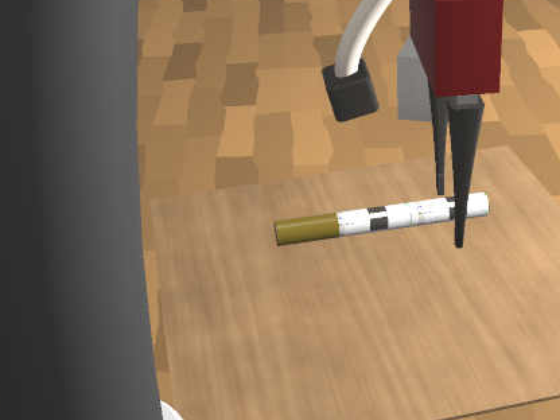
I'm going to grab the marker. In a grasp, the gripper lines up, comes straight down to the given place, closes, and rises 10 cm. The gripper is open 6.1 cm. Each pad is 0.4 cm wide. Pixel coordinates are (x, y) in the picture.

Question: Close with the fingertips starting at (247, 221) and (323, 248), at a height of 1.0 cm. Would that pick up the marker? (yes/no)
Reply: no
